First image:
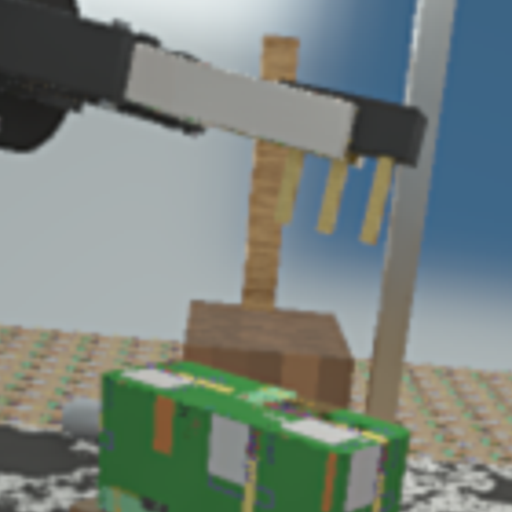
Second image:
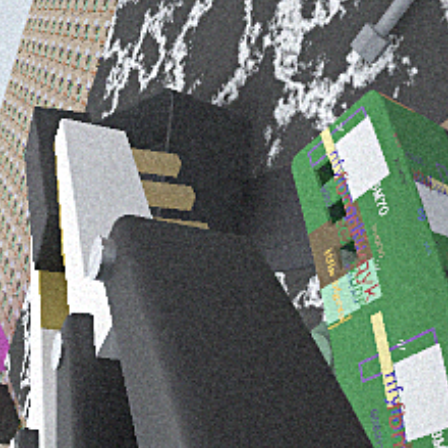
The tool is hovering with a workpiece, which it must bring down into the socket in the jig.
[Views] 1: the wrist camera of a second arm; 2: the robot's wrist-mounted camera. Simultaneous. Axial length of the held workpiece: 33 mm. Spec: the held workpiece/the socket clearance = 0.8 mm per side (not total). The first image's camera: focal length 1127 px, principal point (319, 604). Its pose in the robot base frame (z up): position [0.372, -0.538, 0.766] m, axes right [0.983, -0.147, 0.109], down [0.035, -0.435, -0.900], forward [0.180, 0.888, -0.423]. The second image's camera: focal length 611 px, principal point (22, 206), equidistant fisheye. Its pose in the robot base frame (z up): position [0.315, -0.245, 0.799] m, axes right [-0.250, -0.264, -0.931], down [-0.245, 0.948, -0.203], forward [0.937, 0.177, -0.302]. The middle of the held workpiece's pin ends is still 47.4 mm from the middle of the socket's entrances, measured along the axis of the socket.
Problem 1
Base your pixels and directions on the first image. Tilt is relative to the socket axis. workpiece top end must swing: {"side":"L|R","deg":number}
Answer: {"side":"L","deg":6.9}
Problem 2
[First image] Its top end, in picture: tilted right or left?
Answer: right
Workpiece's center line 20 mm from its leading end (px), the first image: (342, 153)
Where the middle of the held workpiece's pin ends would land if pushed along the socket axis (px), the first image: (305, 408)
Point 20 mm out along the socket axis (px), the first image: (333, 343)
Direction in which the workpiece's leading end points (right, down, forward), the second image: [0.99, 0.10, 0.13]
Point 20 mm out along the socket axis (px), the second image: (280, 193)
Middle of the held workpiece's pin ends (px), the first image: (324, 232)
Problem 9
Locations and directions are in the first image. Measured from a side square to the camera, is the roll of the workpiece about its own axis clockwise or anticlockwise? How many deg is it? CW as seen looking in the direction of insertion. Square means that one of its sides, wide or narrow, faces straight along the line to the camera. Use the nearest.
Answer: 15.8° clockwise
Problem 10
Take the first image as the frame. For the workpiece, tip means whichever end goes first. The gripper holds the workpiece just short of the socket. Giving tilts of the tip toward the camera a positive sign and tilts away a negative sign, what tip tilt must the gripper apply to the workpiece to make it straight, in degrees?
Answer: -9.5°
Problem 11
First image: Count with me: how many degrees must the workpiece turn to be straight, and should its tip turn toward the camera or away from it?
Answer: 9.5 degrees, away from the camera.
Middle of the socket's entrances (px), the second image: (335, 210)
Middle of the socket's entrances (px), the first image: (324, 415)
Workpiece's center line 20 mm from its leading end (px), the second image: (99, 187)
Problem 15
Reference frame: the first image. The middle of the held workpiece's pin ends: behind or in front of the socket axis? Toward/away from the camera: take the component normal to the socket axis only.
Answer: Behind
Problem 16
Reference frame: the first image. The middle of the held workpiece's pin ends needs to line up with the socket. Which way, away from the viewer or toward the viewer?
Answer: Toward
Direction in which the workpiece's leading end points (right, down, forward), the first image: [-0.23, 0.94, 0.26]
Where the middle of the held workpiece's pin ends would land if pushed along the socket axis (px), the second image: (339, 238)
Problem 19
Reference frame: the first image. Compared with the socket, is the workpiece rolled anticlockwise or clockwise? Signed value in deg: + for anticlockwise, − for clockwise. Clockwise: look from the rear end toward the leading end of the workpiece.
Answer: 19.9
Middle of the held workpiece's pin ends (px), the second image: (190, 198)
